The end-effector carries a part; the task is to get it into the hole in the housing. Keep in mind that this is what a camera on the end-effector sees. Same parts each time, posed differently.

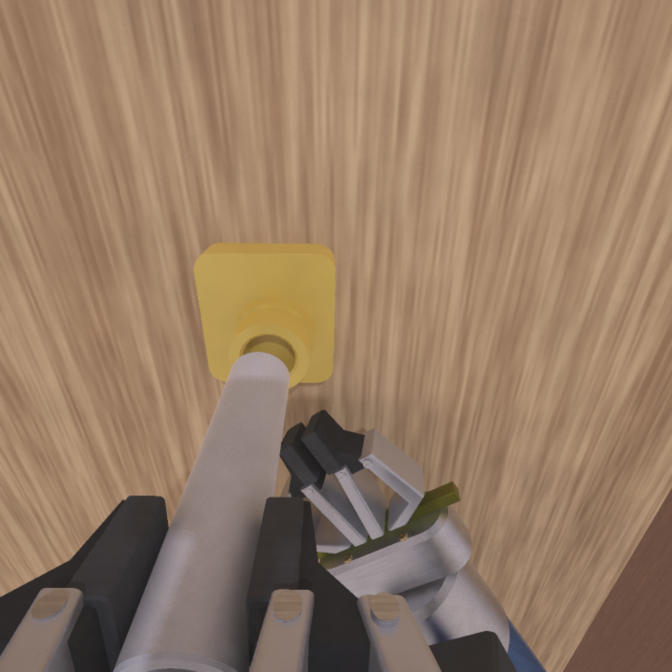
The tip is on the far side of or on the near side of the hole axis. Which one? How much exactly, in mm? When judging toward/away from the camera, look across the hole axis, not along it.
6 mm to the near side
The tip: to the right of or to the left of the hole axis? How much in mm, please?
2 mm left
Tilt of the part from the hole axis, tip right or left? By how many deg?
0 degrees
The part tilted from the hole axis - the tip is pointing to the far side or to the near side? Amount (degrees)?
0 degrees
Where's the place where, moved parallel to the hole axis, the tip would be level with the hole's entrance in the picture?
(267, 347)
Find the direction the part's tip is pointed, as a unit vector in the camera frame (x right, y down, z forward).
[0.00, -0.47, 0.88]
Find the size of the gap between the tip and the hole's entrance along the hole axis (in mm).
22

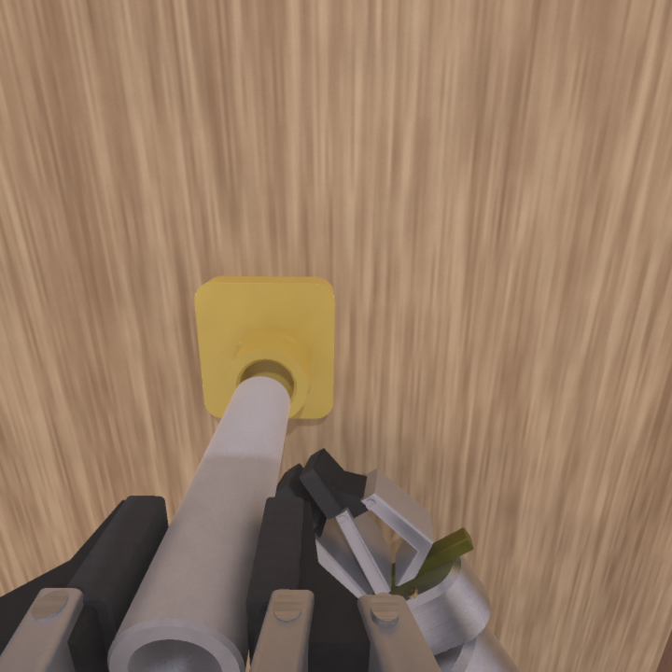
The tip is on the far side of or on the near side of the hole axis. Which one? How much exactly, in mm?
0 mm
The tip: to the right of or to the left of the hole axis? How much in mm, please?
0 mm
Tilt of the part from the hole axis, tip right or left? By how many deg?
0 degrees
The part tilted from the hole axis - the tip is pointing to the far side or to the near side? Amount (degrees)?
0 degrees
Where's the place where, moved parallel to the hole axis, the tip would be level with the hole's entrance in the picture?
(266, 387)
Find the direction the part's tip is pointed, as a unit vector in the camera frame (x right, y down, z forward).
[-0.01, -0.31, 0.95]
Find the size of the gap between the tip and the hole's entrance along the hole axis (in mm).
13

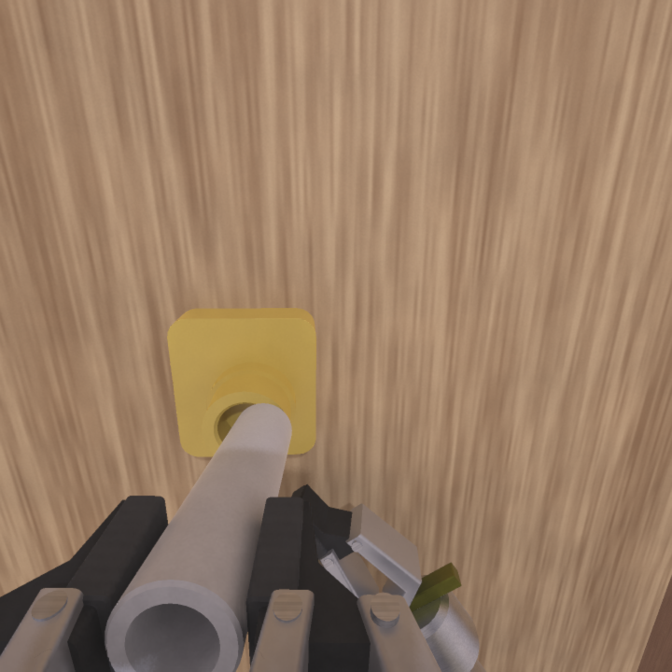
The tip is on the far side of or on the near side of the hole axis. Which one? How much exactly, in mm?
3 mm to the near side
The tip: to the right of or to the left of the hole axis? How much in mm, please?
7 mm right
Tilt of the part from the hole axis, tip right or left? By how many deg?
6 degrees right
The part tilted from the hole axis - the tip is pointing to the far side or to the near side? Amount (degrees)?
10 degrees to the far side
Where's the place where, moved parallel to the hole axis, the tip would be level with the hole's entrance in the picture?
(264, 427)
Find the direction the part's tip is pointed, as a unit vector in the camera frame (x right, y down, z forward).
[0.00, -0.13, 0.99]
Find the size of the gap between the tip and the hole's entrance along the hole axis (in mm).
2

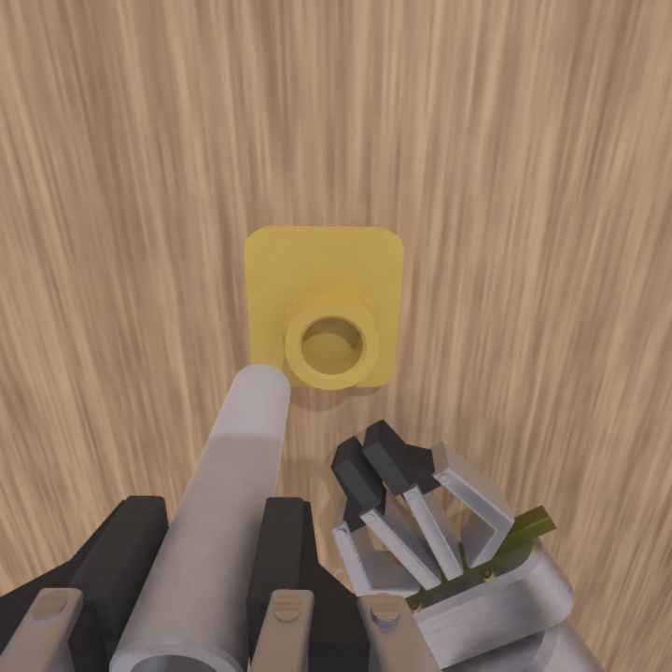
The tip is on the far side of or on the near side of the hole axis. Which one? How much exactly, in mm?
21 mm to the far side
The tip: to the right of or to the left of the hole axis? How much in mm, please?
24 mm left
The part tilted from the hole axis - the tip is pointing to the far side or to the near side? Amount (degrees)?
2 degrees to the near side
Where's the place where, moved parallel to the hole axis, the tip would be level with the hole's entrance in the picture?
(261, 388)
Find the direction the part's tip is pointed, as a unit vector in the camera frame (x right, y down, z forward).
[0.00, -0.39, 0.92]
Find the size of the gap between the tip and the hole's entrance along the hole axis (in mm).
1

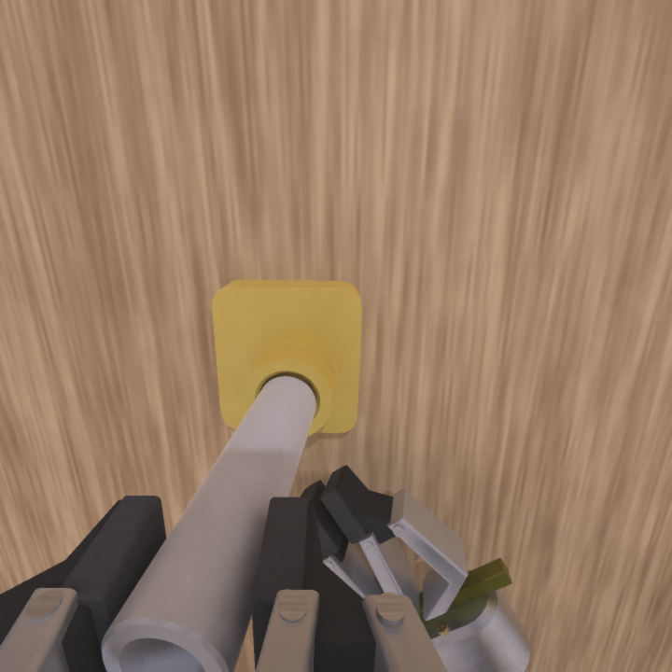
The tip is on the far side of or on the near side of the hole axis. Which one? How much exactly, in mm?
0 mm
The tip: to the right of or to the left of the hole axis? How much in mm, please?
0 mm
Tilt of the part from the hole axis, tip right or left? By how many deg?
5 degrees right
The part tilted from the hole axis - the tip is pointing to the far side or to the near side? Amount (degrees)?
2 degrees to the near side
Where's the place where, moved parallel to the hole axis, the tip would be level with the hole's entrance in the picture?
(288, 401)
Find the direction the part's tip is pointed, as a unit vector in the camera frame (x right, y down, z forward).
[0.13, -0.31, 0.94]
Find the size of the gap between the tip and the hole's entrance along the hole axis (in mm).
1

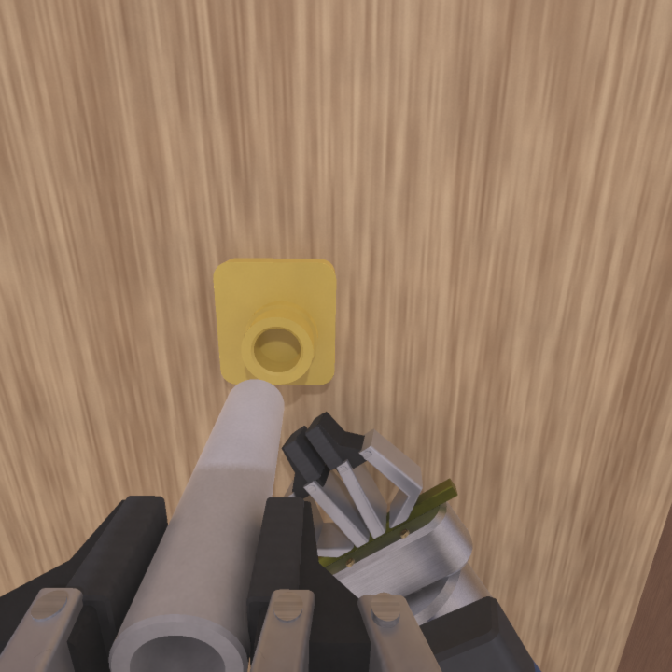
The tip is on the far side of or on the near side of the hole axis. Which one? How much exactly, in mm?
8 mm to the far side
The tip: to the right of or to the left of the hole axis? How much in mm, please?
1 mm left
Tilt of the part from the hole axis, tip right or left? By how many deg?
1 degree left
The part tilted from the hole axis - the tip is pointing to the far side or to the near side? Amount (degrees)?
2 degrees to the far side
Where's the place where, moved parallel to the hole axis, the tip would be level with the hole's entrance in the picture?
(269, 364)
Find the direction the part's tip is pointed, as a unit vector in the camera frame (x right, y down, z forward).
[-0.04, -0.29, 0.96]
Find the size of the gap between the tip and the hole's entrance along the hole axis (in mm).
41

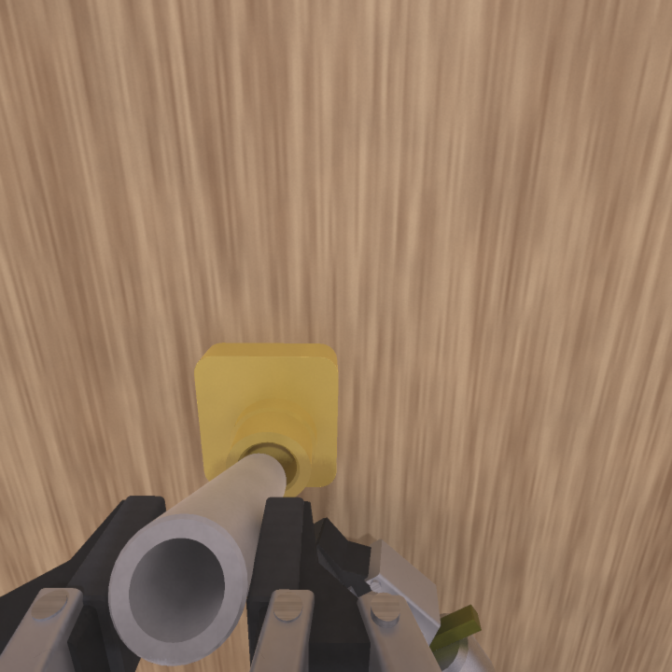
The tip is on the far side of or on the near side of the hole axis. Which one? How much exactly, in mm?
2 mm to the far side
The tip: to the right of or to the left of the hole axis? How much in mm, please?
3 mm left
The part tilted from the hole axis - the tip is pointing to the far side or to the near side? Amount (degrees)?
29 degrees to the far side
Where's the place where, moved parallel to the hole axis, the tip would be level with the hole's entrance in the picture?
(260, 471)
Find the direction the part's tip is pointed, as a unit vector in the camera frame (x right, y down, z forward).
[-0.03, 0.19, 0.98]
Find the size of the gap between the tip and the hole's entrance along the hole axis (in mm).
7

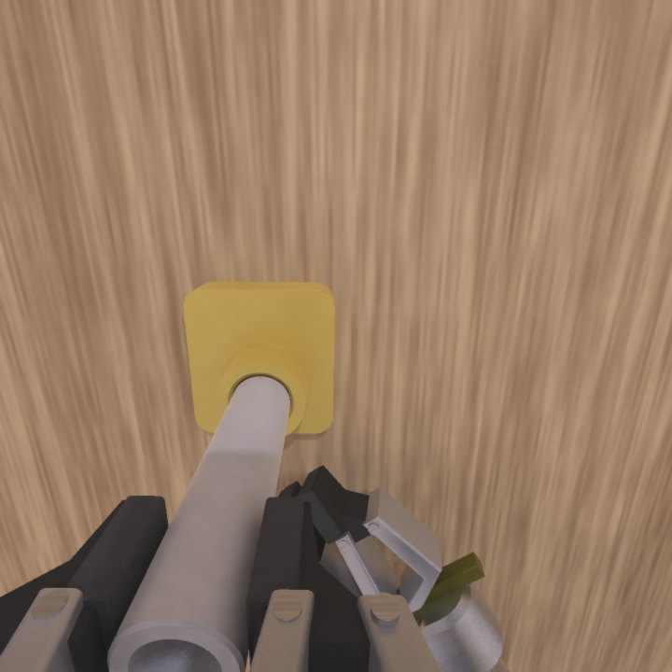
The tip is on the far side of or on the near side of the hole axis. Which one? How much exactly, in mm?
0 mm
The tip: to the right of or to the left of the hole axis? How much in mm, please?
0 mm
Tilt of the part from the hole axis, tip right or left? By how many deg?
0 degrees
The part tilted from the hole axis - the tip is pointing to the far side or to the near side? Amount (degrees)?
0 degrees
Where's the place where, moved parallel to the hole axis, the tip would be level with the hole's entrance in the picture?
(261, 402)
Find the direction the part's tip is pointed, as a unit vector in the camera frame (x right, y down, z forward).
[-0.01, -0.31, 0.95]
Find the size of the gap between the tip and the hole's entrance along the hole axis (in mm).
0
